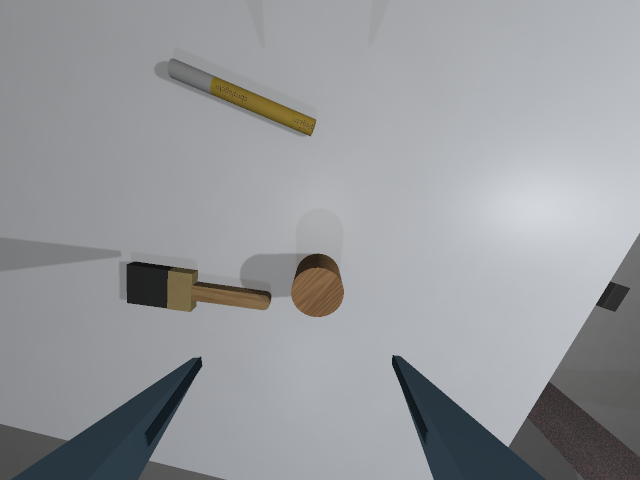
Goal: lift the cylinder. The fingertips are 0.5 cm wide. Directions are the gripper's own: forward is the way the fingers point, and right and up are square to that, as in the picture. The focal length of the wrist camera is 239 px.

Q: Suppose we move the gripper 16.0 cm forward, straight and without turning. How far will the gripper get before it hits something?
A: All the way
